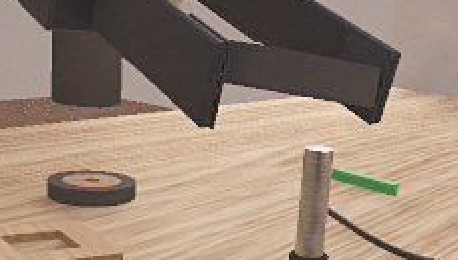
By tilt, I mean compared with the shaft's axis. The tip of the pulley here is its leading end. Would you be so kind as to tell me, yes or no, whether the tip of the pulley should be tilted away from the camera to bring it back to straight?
Yes
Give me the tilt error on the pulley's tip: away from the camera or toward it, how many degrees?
Toward the camera, 6.7°
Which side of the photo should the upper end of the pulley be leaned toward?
The left.
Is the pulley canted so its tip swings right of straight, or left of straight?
Left
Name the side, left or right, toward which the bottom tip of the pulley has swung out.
left
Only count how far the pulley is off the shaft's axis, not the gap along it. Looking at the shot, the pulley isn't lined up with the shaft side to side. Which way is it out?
Left
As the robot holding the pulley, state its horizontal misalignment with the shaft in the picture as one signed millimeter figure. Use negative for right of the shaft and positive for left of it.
+10.7 mm
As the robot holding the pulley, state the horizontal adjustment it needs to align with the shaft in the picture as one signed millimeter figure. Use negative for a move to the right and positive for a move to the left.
-10.7 mm
